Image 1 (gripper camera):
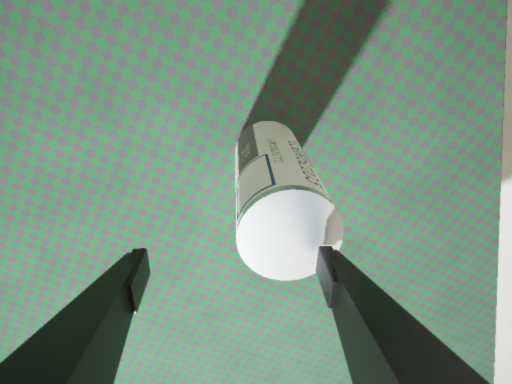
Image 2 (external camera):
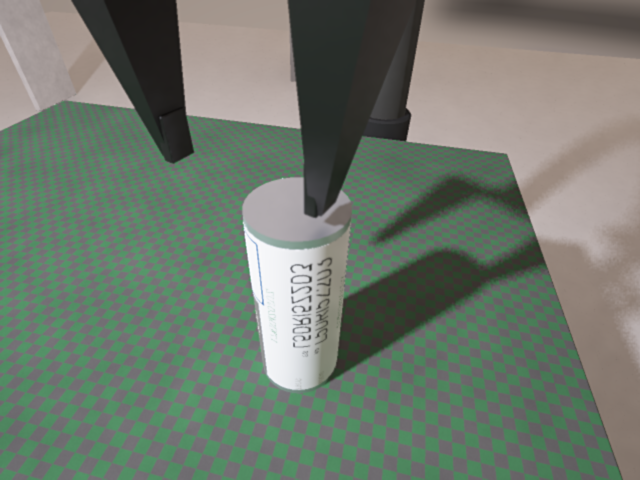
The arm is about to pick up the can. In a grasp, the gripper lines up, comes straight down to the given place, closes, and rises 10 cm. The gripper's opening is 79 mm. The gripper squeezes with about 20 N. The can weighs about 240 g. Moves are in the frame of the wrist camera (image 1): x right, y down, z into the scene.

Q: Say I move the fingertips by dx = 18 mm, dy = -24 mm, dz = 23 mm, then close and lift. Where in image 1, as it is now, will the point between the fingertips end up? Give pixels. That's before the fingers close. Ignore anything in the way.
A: (271, 207)

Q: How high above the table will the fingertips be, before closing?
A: 113 mm

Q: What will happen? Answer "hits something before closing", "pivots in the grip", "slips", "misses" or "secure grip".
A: secure grip

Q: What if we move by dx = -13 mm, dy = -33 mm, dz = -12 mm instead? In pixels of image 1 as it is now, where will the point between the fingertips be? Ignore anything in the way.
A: (201, 190)

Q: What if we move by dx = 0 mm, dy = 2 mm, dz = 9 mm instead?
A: (235, 260)

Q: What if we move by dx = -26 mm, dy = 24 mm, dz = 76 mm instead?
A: (203, 272)

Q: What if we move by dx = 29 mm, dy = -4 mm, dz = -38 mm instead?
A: (308, 269)

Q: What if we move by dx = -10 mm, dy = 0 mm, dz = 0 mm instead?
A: (214, 260)

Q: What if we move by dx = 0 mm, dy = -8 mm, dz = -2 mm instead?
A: (233, 243)

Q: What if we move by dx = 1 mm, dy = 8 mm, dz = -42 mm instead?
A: (229, 307)
